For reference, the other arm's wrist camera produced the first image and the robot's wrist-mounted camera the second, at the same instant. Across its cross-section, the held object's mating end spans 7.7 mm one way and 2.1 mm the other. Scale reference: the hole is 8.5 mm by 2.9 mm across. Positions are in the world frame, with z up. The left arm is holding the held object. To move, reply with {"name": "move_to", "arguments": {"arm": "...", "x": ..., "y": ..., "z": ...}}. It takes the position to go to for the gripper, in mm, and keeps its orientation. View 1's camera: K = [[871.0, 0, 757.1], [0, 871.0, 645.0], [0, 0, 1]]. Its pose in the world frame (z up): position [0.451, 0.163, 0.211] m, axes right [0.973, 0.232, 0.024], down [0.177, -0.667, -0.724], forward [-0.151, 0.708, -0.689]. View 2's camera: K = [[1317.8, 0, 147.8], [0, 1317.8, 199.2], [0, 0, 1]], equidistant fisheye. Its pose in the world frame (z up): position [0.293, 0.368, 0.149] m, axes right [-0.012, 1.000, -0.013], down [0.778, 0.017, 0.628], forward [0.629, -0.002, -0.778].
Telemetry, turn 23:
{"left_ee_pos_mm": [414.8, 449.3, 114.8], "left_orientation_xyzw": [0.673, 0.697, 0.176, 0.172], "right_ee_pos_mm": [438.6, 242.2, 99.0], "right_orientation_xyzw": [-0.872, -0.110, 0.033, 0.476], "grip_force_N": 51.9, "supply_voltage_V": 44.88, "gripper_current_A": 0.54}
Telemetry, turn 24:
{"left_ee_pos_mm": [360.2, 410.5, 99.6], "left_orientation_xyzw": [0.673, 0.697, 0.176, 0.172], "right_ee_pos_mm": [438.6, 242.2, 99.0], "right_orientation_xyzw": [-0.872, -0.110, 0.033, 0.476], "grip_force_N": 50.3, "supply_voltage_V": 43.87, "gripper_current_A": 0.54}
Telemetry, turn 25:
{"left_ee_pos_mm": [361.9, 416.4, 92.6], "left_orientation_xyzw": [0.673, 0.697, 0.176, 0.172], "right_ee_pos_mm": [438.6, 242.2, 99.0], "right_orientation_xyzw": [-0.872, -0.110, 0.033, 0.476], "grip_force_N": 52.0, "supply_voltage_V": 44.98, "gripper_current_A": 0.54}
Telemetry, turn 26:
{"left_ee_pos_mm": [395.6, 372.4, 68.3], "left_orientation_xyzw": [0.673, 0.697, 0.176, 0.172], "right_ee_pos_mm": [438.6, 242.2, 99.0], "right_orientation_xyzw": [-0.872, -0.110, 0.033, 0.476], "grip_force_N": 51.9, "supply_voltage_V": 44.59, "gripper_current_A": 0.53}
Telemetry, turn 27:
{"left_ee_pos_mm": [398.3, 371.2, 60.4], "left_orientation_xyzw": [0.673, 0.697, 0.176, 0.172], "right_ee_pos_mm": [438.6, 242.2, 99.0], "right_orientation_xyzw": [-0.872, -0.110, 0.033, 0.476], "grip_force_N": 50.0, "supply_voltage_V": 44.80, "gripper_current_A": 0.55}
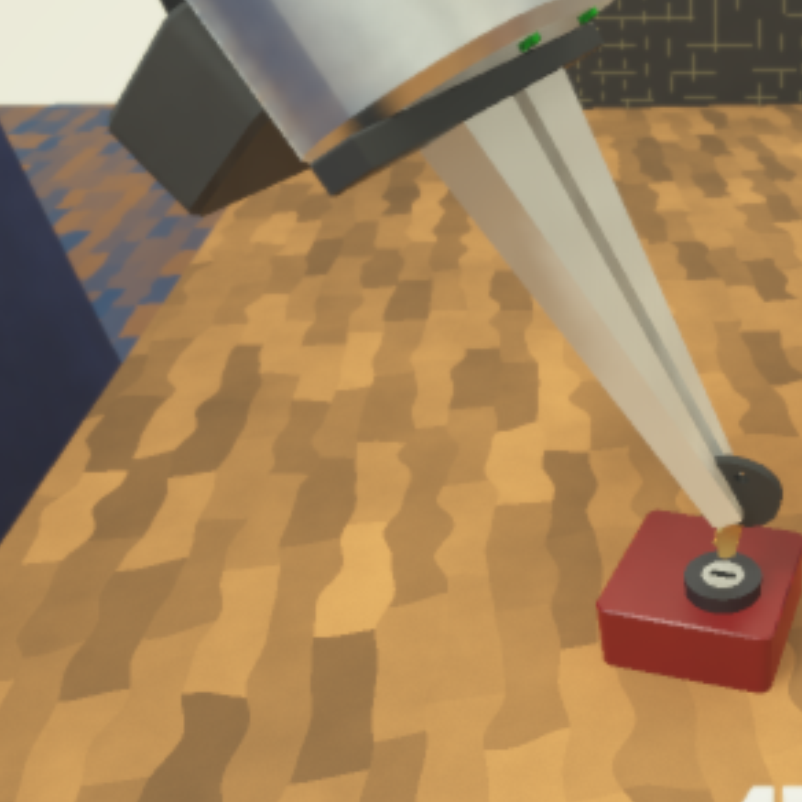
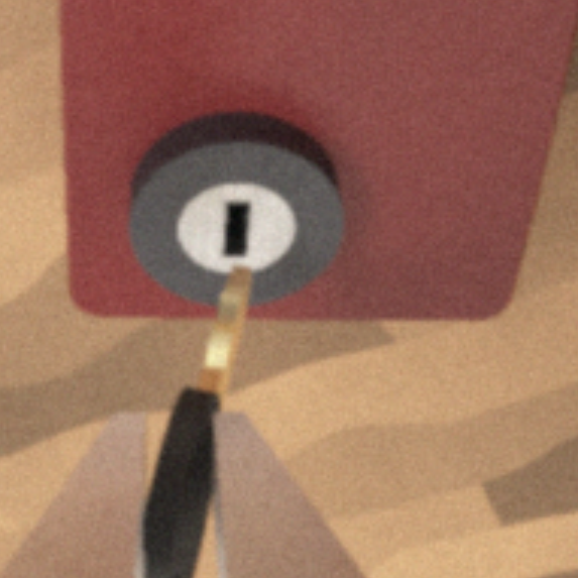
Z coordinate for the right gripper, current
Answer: 99.0
